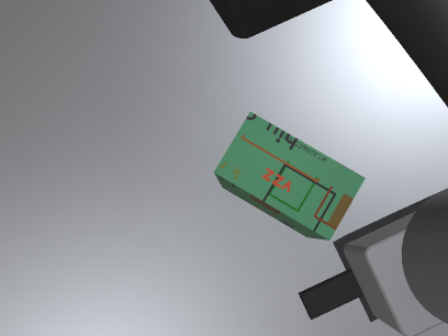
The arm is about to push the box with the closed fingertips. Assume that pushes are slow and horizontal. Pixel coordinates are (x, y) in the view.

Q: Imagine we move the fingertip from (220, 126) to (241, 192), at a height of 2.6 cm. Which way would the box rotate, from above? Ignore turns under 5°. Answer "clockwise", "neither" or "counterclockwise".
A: counterclockwise
